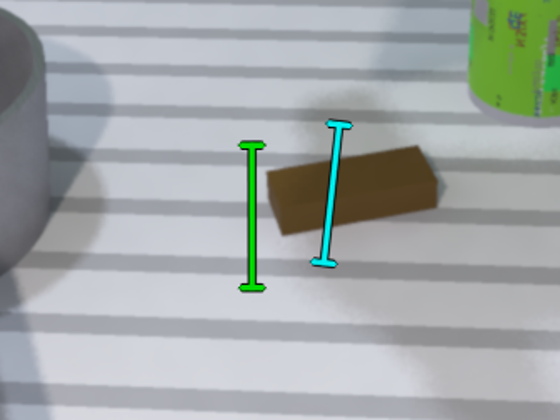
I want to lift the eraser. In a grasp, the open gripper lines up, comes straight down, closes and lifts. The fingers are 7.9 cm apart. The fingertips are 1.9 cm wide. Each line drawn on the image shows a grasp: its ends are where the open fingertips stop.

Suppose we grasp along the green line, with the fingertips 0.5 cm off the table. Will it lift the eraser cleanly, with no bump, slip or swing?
No.
